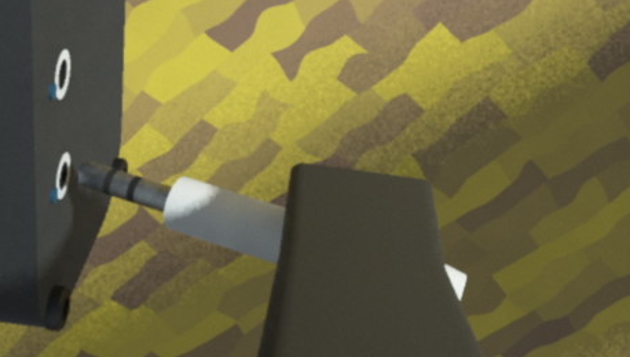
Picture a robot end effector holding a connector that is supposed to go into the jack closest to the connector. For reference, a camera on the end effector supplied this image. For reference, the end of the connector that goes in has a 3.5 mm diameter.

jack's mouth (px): (63, 175)
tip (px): (82, 172)
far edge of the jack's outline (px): (66, 176)
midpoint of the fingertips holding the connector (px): (350, 241)
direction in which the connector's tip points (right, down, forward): [-0.94, -0.27, 0.22]
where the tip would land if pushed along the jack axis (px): (65, 170)
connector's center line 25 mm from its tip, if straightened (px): (269, 197)
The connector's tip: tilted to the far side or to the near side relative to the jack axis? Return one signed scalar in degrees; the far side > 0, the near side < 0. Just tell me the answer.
15
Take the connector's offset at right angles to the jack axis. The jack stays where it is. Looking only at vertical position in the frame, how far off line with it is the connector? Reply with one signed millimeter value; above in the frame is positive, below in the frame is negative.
+0.8 mm
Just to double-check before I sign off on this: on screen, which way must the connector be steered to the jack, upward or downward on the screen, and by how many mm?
Downward, 0.8 mm
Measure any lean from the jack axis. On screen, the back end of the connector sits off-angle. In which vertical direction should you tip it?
Up
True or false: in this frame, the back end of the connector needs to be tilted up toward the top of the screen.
True
